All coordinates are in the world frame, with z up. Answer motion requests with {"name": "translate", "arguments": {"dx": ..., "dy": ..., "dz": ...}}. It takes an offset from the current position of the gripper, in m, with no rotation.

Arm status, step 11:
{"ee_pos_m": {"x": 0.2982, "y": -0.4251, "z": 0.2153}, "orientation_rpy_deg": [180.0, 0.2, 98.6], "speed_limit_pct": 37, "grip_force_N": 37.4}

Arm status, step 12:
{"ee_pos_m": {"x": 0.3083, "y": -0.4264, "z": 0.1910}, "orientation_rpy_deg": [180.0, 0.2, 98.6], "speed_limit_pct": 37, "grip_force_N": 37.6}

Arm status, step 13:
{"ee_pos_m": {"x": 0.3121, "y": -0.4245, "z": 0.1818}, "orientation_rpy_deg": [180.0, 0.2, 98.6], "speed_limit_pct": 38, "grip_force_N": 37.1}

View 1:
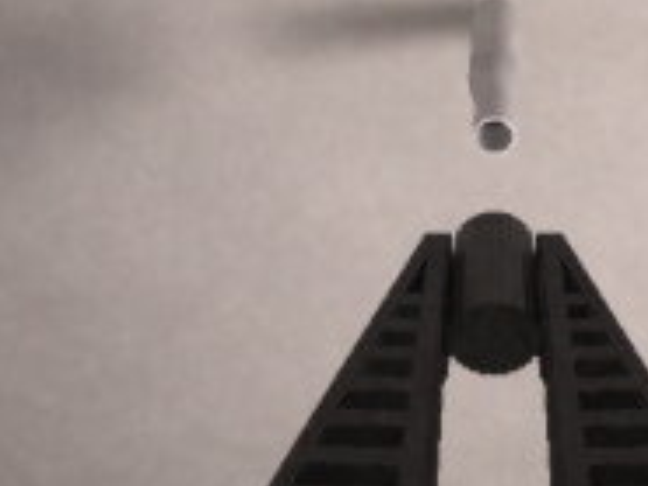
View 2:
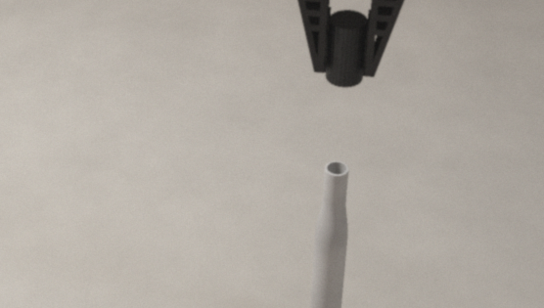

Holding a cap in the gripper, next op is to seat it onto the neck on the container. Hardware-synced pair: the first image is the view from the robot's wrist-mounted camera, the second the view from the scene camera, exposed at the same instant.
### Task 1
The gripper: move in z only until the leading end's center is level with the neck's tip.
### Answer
{"name": "translate", "arguments": {"dx": 0.0000, "dy": 0.0000, "dz": -0.0556}}
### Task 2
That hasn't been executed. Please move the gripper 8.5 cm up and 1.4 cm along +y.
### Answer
{"name": "translate", "arguments": {"dx": 0.0000, "dy": 0.0140, "dz": 0.0850}}
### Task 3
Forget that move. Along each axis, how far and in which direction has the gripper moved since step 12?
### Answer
{"x": 0.0038, "y": 0.0019, "z": -0.0092}
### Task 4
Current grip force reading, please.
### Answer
37.1 N
